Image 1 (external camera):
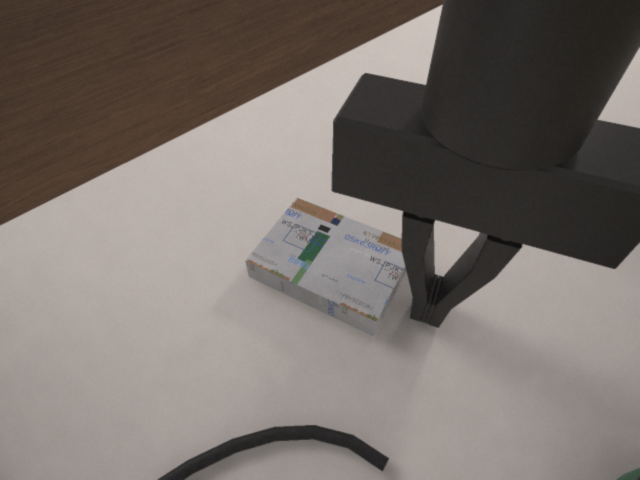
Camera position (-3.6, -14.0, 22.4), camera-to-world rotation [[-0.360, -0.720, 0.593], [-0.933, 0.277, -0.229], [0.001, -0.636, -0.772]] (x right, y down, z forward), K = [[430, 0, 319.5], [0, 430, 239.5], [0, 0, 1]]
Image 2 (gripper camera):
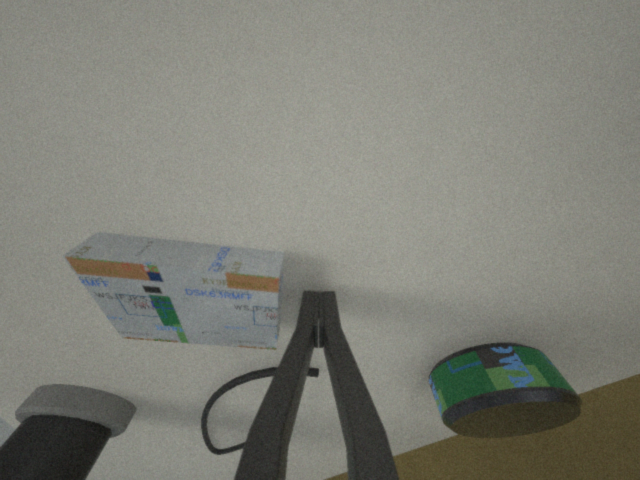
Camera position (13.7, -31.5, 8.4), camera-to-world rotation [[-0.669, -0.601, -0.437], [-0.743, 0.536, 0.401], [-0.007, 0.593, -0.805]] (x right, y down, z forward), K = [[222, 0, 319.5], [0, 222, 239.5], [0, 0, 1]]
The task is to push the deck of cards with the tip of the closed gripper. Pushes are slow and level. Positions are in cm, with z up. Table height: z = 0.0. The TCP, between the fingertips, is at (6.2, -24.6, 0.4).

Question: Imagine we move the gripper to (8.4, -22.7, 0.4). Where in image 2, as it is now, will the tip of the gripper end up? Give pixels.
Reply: (266, 298)

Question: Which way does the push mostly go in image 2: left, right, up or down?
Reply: left

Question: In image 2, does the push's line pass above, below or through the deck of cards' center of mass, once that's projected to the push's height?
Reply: Through it

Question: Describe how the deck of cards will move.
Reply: It slides along with almost no turn.
